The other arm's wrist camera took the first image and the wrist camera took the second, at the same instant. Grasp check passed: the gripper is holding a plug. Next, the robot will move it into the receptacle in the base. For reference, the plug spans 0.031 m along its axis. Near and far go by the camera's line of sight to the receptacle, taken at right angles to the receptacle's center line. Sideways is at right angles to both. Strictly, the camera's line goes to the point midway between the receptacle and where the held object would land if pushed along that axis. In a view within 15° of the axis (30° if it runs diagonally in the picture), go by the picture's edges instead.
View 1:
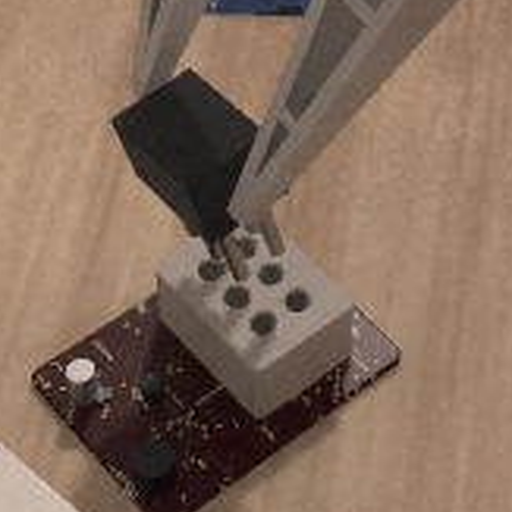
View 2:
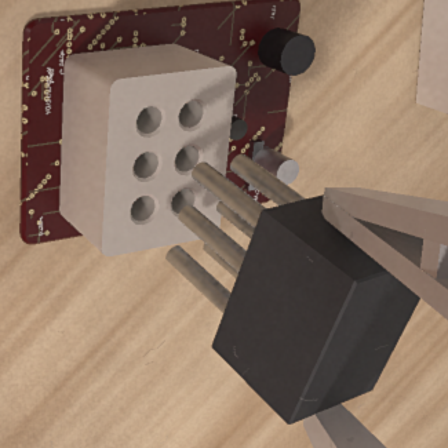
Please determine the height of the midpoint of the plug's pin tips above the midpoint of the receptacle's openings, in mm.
10.2 mm

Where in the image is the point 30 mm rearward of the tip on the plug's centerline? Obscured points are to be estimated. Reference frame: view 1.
(188, 128)

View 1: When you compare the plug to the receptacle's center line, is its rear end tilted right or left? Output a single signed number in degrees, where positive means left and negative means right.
14

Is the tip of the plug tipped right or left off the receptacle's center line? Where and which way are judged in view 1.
Right

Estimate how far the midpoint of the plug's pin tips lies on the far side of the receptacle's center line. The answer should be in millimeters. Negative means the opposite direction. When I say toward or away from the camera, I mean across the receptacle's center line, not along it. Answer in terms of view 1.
2.9

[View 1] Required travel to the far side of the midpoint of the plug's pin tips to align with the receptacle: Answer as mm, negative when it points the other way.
-2.9

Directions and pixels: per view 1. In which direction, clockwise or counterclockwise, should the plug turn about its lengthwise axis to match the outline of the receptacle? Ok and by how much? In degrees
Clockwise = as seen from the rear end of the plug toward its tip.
Counterclockwise, 3°

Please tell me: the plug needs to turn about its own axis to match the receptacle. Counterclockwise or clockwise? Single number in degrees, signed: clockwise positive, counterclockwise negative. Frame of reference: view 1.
-3

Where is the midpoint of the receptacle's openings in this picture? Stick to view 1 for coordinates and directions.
(253, 284)

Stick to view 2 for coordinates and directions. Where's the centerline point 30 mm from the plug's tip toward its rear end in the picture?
(359, 336)

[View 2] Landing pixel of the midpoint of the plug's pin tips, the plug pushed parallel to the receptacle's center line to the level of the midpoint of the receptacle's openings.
(169, 184)

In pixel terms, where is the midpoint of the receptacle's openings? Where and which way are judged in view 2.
(168, 162)

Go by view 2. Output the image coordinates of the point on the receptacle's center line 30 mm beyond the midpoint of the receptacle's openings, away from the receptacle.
(291, 242)

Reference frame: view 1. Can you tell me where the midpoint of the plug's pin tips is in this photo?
(236, 240)

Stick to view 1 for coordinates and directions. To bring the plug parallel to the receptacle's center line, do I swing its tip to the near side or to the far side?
Far side

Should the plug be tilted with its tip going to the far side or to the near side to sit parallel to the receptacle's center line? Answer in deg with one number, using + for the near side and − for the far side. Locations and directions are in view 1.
-5

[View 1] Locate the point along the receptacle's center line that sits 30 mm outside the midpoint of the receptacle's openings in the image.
(248, 184)

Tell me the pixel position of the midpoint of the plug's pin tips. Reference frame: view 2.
(205, 208)

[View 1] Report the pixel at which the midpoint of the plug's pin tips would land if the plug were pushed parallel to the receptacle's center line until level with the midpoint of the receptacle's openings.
(237, 273)
